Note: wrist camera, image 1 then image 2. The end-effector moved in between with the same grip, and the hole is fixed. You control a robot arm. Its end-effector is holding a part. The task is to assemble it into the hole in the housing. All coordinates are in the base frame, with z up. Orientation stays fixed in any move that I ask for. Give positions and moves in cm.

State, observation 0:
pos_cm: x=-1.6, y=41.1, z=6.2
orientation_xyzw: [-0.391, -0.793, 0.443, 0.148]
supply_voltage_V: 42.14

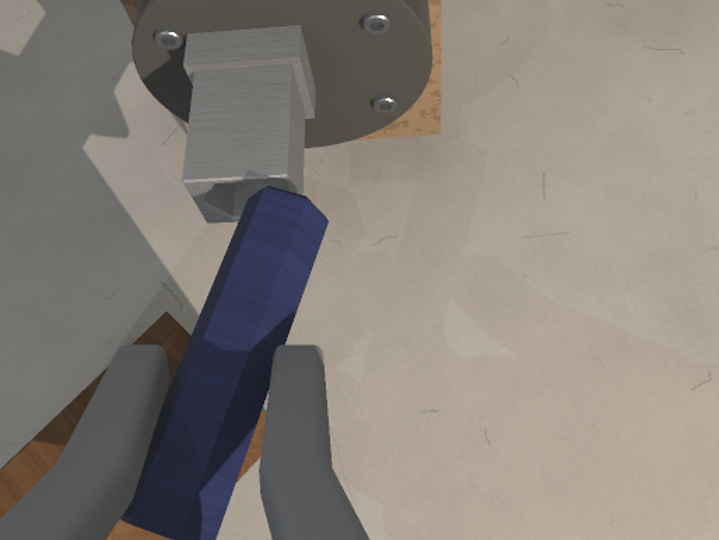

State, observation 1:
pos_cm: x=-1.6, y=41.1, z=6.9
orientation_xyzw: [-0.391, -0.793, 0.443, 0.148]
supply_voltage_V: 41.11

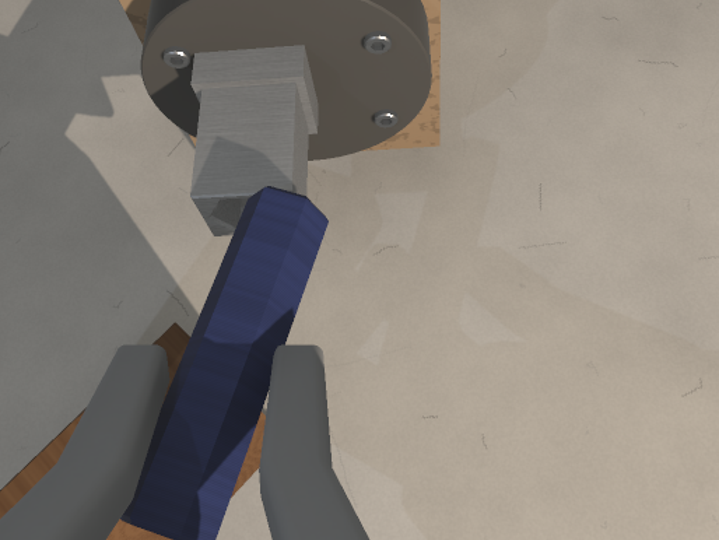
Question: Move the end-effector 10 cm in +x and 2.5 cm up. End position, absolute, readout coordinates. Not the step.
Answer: x=8.4, y=41.1, z=9.4

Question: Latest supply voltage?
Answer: 41.11 V
